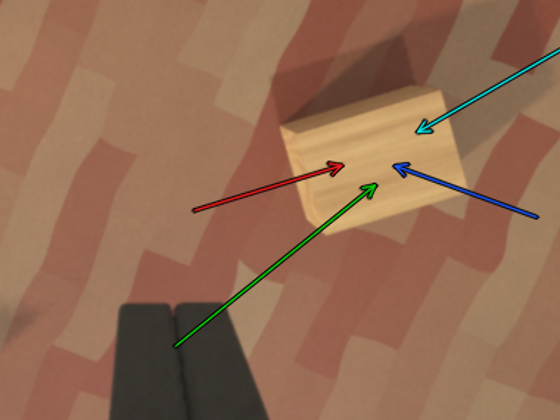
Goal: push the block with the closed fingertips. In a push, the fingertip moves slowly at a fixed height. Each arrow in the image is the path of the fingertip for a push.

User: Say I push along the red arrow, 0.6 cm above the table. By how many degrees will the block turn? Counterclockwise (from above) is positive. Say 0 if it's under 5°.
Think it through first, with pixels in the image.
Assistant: The push goes from (194, 210) to (341, 165).
In the image, it goes mostly right.
The center of mass is at (370, 157).
The push's line passes through the center of mass.
Pushing right, through the center of mass, slides it with almost no turn.
Answer: 0
